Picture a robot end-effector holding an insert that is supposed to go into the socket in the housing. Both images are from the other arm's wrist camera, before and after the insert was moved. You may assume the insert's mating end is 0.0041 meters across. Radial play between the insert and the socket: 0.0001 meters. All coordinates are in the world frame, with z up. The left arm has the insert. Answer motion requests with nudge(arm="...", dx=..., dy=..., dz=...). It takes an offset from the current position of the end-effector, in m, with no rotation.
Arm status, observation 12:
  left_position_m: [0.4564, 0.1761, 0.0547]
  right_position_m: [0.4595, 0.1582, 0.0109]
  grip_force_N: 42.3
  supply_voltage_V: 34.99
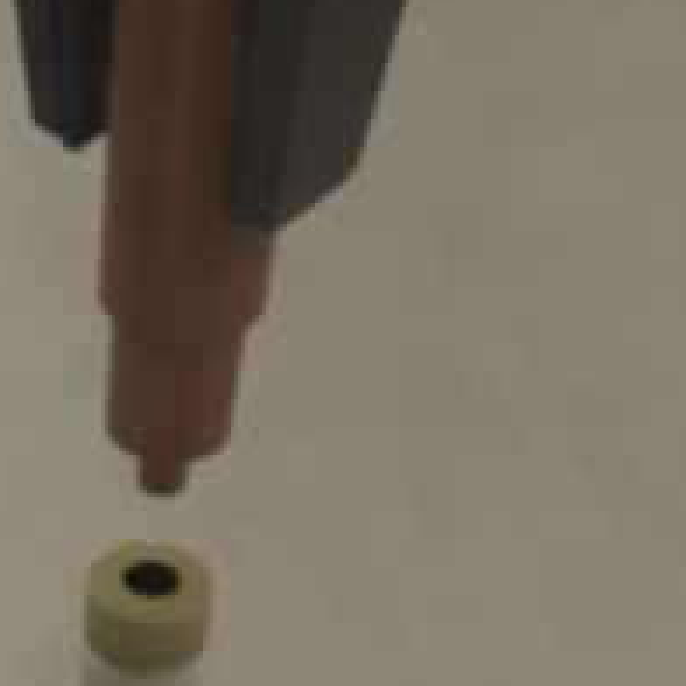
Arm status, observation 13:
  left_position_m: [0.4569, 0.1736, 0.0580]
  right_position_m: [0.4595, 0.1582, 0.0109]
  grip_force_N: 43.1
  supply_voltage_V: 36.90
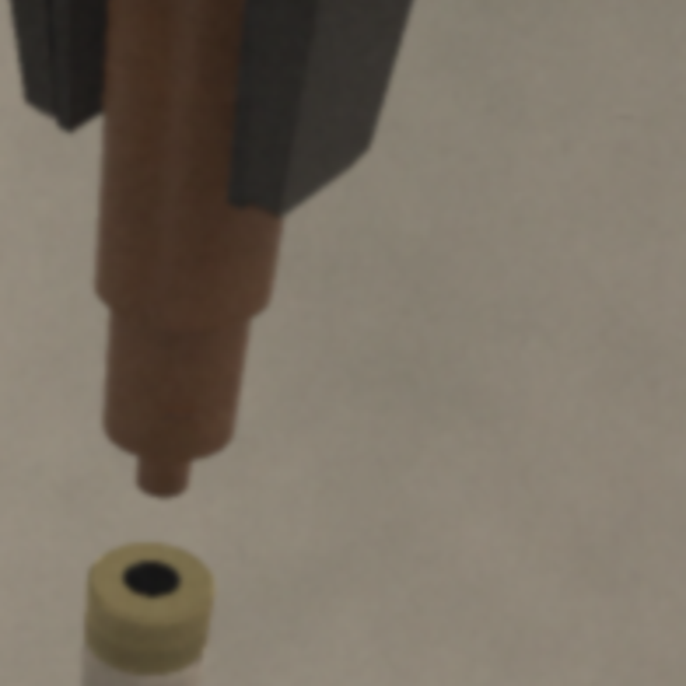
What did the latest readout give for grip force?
43.1 N
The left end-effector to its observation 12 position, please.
nudge(arm="left", dx=-0.0005, dy=0.0025, dz=-0.0033)
